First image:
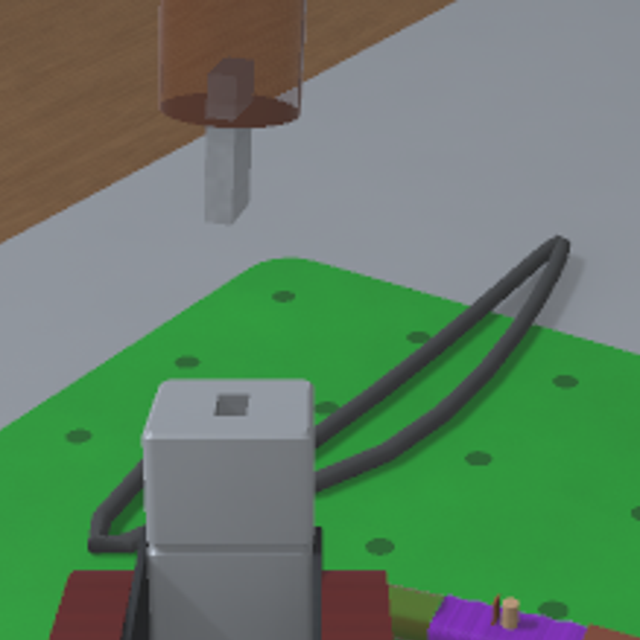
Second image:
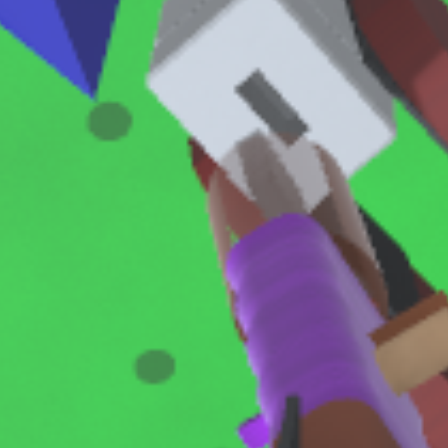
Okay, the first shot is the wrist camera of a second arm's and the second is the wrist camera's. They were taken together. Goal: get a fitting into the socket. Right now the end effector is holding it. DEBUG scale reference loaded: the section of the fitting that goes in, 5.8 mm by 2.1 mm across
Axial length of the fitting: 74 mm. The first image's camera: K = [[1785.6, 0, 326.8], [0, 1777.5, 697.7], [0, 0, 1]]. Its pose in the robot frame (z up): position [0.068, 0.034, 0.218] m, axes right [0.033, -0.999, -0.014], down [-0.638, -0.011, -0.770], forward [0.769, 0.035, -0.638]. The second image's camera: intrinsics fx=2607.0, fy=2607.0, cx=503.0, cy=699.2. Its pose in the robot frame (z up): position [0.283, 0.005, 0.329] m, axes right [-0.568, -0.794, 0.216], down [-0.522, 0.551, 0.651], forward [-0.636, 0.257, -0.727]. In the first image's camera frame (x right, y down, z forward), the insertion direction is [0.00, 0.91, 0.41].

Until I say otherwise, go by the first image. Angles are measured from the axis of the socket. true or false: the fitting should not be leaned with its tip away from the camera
true

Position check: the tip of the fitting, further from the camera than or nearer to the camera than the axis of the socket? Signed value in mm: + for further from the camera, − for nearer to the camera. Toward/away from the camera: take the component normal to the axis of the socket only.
0.1
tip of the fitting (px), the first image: (226, 213)
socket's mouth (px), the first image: (232, 405)
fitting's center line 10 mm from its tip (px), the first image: (231, 73)
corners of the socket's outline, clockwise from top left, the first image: (218, 394), (249, 394), (246, 415), (213, 415)
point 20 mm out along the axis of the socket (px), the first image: (226, 135)
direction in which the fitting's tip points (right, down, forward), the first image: [-0.06, 0.85, 0.52]
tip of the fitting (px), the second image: (268, 166)
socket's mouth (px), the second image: (272, 109)
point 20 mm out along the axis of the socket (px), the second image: (268, 190)
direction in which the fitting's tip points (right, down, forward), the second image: [-0.18, -0.53, 0.83]
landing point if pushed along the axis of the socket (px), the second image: (271, 109)
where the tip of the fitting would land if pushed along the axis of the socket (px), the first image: (231, 405)

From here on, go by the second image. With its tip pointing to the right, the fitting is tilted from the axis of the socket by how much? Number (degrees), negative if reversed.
-7

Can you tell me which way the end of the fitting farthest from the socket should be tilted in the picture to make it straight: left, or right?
Left
